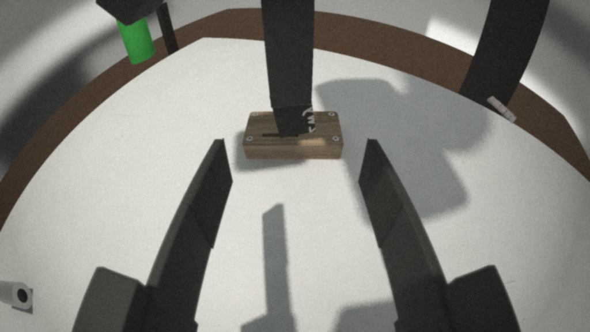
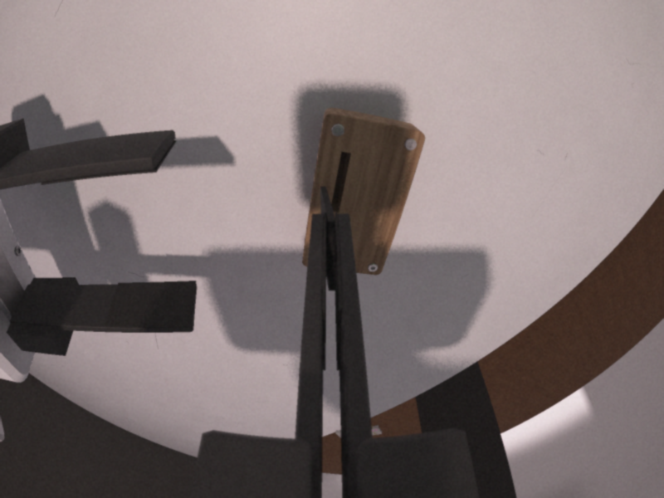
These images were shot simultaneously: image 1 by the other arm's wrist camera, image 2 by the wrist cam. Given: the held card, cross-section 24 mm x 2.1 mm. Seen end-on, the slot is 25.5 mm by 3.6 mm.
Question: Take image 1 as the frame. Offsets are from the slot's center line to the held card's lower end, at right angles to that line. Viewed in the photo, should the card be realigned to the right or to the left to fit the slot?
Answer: Left

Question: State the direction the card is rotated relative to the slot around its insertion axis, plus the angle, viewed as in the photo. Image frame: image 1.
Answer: counterclockwise, 9°

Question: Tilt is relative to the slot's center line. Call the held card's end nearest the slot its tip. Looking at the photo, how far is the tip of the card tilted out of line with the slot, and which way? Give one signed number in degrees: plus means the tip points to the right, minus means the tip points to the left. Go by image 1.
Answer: 8°

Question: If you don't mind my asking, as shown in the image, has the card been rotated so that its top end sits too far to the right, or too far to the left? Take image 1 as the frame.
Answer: Its top end sits 8° too far to the left.

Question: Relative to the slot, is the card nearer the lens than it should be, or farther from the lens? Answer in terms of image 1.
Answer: Nearer

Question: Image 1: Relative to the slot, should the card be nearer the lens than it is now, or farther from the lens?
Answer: Farther

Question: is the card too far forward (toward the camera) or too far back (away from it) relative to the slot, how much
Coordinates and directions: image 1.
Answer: too far forward, 5.3 mm

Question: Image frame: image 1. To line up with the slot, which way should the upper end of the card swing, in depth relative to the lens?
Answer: Toward the lens

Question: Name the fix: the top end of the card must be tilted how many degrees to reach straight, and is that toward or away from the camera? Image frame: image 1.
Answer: 5 degrees toward the camera

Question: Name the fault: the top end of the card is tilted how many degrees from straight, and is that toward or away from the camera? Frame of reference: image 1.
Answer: 5 degrees away from the camera
